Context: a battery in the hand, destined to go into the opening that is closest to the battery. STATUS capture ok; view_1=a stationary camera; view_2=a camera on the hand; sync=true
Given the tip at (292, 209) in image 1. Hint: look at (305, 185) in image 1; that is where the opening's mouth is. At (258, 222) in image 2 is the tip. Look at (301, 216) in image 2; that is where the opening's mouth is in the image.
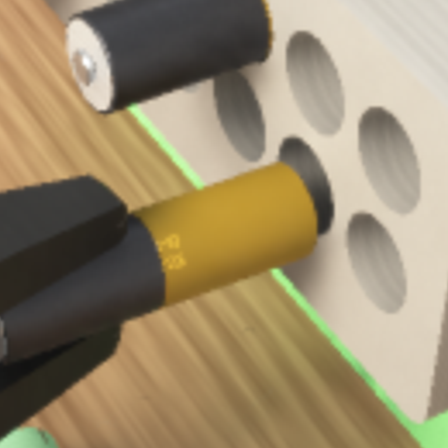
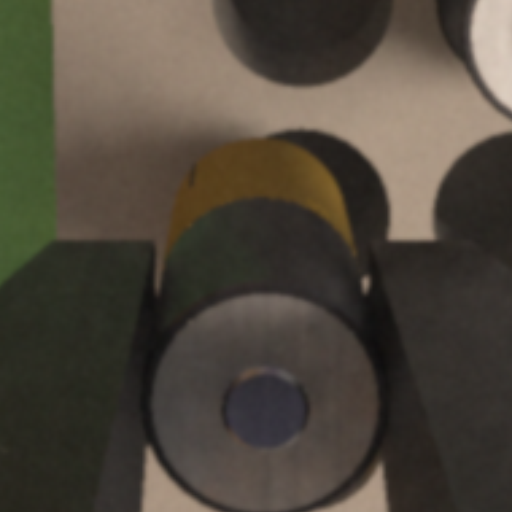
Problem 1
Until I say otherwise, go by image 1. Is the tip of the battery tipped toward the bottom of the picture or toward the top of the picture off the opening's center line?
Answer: Down
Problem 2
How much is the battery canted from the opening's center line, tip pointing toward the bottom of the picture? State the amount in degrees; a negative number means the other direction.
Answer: 1.5
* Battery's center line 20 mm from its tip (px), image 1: (172, 251)
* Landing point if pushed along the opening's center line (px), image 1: (304, 204)
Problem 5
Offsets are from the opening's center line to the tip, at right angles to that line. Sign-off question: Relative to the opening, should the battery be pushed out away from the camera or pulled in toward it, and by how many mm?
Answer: In toward the camera, 2.5 mm
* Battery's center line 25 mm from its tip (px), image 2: (261, 296)
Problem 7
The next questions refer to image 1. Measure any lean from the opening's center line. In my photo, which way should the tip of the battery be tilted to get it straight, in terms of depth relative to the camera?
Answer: Toward the camera
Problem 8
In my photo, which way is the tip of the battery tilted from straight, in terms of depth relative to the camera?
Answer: Away from the camera
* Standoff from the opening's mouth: 2.0 mm
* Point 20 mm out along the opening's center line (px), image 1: (184, 231)
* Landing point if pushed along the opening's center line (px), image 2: (259, 217)
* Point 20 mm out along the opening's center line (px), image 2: (298, 272)
